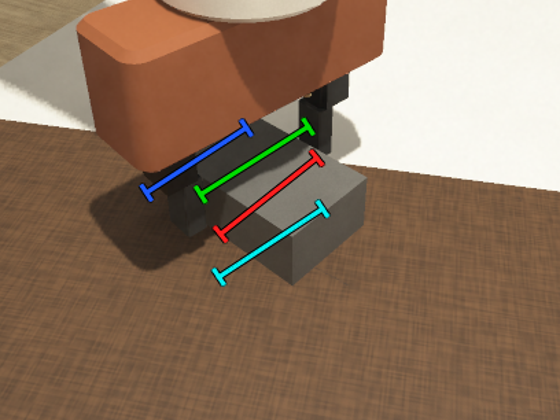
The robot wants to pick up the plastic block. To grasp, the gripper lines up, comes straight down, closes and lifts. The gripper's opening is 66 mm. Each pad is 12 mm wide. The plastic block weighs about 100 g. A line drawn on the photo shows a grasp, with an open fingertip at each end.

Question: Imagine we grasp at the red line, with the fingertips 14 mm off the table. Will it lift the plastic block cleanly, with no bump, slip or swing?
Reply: Yes
